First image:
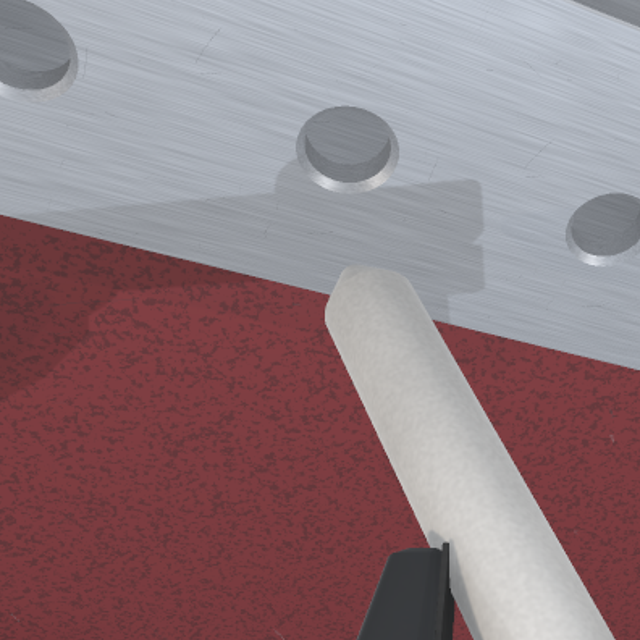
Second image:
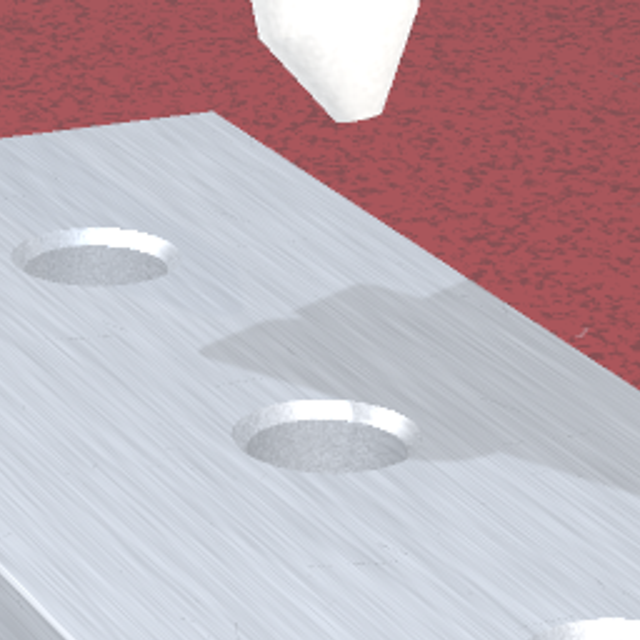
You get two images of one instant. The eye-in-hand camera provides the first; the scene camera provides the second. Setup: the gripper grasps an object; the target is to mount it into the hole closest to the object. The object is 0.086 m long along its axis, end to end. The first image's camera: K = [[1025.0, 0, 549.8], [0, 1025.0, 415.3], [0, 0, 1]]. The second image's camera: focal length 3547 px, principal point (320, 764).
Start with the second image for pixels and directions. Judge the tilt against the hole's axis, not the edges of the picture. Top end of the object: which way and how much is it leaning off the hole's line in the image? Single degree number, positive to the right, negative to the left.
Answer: -14°
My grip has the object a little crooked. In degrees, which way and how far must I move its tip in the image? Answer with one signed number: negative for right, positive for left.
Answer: 14°
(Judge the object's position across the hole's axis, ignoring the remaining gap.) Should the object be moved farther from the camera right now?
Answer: No
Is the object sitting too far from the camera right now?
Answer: Yes
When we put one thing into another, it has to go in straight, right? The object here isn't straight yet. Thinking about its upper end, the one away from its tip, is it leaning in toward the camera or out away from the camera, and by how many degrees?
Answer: Out away from the camera, 10 degrees.
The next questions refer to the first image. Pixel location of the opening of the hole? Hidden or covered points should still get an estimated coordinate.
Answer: (348, 151)
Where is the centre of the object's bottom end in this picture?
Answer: (353, 274)
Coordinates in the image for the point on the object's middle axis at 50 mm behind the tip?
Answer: (479, 516)
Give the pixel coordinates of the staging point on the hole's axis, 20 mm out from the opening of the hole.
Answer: (349, 224)
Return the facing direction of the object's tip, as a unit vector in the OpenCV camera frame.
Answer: [-0.42, -0.67, 0.61]
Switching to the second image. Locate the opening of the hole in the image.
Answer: (327, 435)
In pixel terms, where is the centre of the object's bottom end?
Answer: (359, 117)
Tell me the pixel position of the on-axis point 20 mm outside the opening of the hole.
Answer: (334, 219)
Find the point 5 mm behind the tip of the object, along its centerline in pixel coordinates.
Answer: (347, 59)
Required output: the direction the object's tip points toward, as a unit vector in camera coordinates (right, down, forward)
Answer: [0.21, 0.93, 0.29]
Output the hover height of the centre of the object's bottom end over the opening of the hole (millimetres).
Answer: 28.2 mm
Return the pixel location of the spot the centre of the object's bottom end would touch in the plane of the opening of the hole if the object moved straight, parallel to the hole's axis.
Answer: (348, 424)
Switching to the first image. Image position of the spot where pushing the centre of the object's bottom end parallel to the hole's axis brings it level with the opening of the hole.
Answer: (351, 167)
